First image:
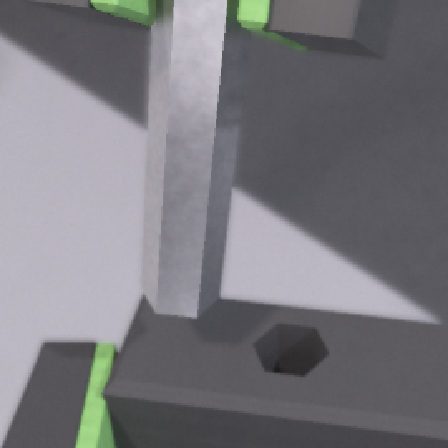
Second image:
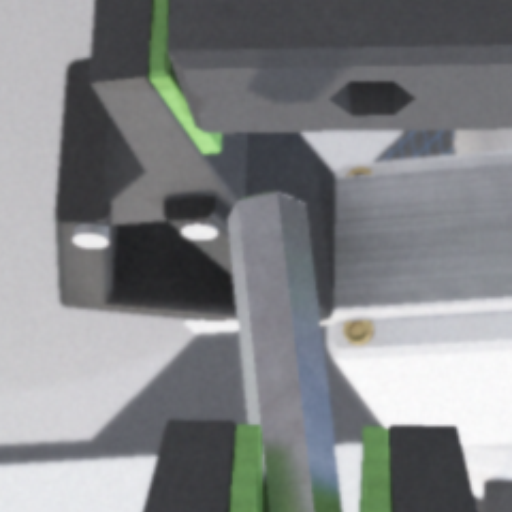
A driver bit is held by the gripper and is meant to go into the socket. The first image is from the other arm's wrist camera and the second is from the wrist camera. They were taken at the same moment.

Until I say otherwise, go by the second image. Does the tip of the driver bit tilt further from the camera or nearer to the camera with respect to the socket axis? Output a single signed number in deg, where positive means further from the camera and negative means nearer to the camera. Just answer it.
4.6
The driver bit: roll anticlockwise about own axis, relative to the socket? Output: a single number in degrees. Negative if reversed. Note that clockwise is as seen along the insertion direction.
8.6
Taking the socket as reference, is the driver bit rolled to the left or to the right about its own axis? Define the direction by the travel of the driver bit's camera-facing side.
left
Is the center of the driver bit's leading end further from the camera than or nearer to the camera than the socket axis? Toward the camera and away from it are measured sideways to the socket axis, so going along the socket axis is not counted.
further
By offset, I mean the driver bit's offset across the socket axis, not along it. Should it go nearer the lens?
Yes
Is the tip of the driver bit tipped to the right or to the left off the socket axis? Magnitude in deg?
7.4 degrees left
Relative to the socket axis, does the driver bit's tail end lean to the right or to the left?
right
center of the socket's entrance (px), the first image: x=290, y=349
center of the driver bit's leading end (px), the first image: x=180, y=295
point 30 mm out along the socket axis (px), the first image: x=287, y=129
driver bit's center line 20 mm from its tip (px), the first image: x=192, y=134
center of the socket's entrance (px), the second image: x=372, y=98
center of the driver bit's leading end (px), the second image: x=265, y=207
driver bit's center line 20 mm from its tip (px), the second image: x=286, y=387
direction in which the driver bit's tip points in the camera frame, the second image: [-0.11, -0.95, 0.29]
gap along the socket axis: 10 mm
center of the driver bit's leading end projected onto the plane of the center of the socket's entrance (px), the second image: x=268, y=116
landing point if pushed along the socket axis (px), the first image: x=188, y=361
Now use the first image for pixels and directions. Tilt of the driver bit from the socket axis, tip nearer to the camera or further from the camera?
nearer
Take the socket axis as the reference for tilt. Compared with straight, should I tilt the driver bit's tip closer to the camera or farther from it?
Farther from the camera.
